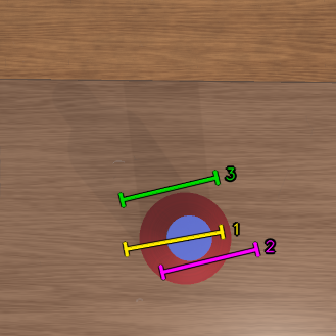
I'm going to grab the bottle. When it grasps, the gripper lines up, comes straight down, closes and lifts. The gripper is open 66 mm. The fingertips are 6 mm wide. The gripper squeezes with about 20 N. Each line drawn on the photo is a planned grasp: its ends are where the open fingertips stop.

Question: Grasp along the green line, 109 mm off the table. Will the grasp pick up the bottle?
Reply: No
